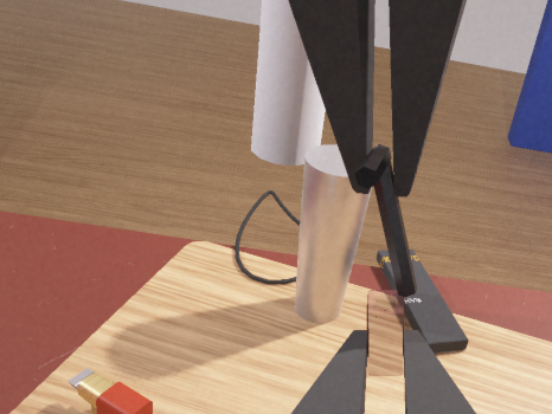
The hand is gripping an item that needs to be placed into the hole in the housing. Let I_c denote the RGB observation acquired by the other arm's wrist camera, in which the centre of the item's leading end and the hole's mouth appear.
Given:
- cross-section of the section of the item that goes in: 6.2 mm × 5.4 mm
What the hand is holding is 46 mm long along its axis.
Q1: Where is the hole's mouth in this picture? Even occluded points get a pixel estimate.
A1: [385, 301]
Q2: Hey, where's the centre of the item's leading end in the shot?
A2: [407, 292]
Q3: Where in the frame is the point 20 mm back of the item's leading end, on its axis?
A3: [395, 232]
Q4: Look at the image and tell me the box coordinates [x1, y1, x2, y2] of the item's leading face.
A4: [398, 287, 417, 298]
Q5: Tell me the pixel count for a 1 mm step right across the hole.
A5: 3.4
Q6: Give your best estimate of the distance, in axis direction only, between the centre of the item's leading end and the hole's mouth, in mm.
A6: 1.2
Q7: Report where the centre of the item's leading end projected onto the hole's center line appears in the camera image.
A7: [385, 298]
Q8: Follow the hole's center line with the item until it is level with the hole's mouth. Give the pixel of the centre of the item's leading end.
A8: [407, 295]
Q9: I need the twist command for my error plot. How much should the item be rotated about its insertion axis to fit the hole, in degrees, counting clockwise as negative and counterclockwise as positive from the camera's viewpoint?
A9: 10°
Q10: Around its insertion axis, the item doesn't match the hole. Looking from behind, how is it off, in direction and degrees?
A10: Clockwise by 10°
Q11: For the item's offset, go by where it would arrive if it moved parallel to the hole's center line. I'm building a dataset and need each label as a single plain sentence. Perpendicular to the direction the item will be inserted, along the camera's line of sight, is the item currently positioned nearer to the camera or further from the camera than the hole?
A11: It is positioned further from the camera.
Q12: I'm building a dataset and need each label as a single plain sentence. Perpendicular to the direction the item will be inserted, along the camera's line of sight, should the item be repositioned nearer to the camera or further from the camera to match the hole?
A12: It should be repositioned nearer to the camera.
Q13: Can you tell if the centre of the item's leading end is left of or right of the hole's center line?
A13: Right
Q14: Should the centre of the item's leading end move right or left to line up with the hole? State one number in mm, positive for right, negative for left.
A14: -6.7
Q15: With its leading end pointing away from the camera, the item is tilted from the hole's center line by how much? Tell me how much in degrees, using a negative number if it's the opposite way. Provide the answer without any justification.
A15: -7
